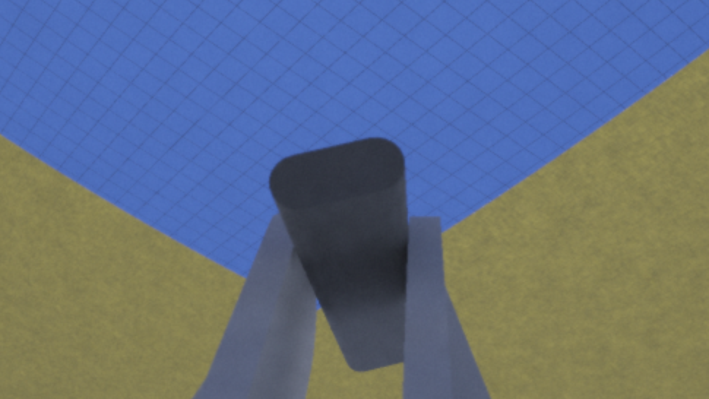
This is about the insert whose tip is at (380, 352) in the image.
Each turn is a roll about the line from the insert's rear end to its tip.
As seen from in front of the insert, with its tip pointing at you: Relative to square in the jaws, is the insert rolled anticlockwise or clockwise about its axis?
Clockwise
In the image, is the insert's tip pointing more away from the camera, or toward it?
Away
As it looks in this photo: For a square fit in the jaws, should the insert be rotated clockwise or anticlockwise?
Clockwise
